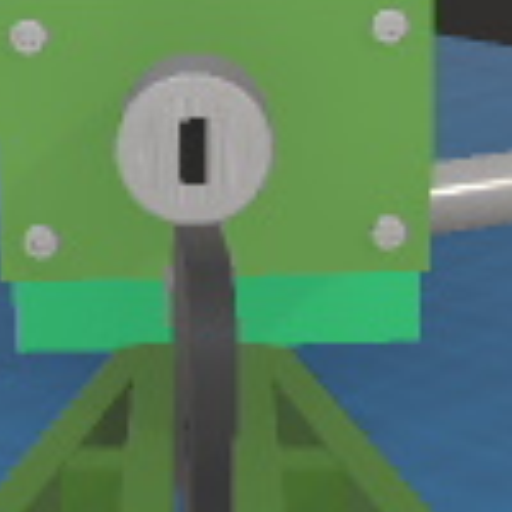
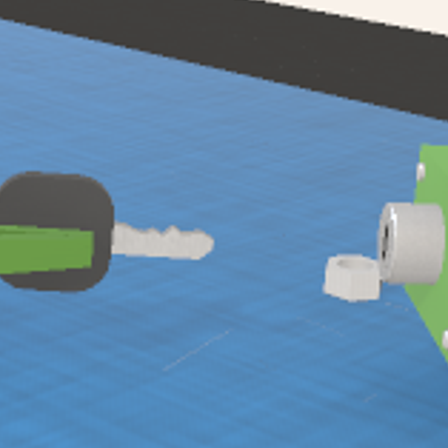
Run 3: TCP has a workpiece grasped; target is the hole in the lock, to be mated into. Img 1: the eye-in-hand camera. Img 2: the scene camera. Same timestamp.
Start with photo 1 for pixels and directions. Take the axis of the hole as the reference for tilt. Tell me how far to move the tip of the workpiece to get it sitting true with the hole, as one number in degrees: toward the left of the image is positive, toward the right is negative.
-4°
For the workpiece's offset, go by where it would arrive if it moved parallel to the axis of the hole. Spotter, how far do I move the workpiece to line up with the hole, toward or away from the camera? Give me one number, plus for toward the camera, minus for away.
+2.3 mm
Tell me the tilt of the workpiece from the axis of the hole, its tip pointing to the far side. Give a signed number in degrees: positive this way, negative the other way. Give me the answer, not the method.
3
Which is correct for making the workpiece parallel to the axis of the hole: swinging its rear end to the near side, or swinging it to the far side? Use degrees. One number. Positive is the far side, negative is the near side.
3
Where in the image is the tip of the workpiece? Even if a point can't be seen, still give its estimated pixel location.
(178, 278)
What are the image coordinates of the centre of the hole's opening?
(193, 151)
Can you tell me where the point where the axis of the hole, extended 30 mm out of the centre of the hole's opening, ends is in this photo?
(191, 226)
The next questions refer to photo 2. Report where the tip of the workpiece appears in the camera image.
(212, 243)
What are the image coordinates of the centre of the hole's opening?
(385, 242)
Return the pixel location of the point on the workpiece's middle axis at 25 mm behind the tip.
(105, 236)
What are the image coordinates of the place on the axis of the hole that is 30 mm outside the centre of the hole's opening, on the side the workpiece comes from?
(258, 237)
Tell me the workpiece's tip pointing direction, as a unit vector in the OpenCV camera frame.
[0.98, 0.05, 0.19]
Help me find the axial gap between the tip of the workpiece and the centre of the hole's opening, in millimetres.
40.7 mm
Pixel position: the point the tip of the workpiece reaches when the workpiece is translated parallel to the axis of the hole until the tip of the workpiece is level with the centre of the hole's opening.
(383, 249)
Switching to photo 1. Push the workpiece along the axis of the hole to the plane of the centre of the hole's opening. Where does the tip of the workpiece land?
(182, 169)
